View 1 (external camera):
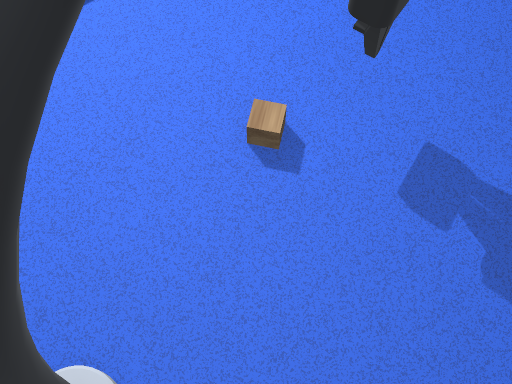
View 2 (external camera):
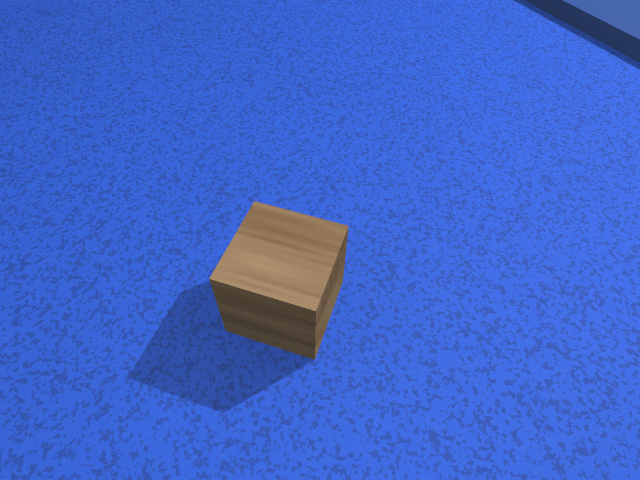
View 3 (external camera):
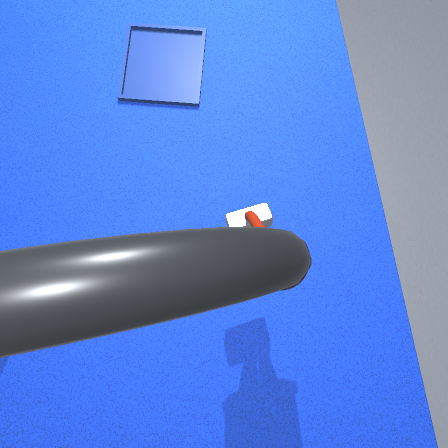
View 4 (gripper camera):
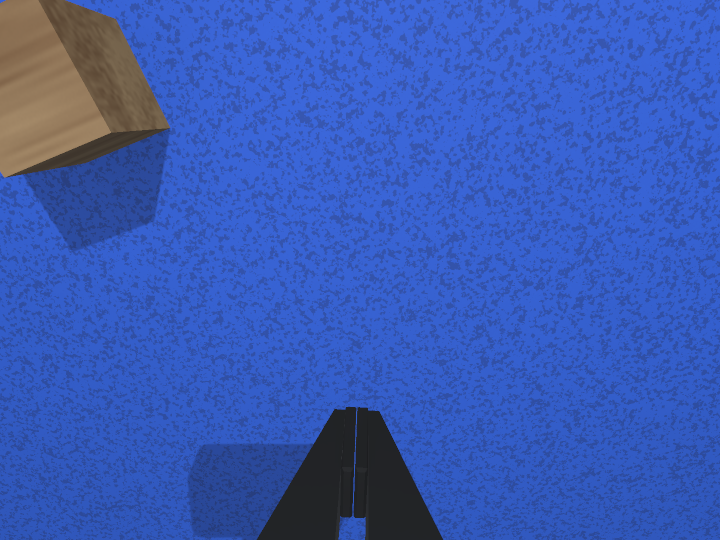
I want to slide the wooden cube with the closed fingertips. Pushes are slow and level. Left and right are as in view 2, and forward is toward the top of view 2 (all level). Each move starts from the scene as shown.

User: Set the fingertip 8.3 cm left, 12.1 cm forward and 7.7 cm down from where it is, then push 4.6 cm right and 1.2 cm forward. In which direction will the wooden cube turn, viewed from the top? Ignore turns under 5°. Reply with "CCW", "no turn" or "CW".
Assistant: CW

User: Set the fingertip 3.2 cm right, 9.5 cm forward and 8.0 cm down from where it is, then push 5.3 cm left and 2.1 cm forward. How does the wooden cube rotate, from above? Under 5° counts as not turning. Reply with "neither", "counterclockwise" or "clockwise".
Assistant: counterclockwise

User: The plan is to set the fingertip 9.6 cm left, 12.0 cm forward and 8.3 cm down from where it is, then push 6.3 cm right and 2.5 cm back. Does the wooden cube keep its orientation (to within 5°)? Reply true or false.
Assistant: false
